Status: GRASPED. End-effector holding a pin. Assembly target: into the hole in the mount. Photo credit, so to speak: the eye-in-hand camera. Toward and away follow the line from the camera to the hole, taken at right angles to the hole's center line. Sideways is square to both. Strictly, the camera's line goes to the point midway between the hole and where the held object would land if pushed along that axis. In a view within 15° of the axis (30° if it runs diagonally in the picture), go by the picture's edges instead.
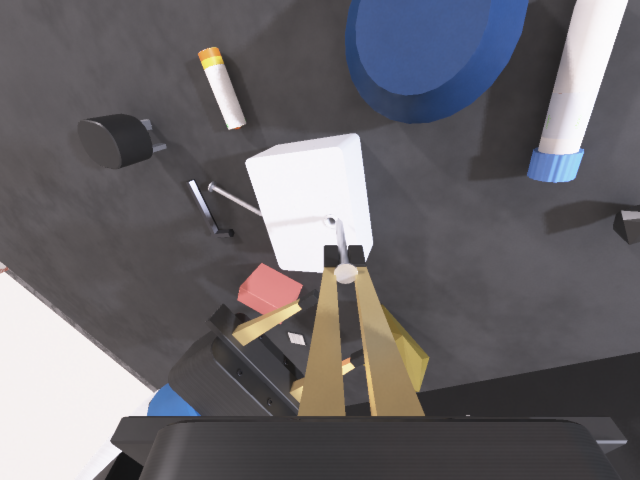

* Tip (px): (338, 218)
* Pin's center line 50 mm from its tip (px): (344, 260)
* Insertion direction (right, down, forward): [0.36, -0.51, 0.78]
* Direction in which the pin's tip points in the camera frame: [0.00, -0.47, 0.88]
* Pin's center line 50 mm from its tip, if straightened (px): (307, 263)
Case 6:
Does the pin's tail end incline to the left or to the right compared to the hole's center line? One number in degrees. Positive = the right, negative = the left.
15.9
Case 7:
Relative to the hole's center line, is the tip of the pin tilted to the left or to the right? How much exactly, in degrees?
Left, 15.9°
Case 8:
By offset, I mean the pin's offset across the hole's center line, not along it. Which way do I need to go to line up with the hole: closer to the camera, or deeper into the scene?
Deeper into the scene.
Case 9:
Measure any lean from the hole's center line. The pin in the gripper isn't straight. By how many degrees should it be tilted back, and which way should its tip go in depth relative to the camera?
14.8°, tip toward the camera
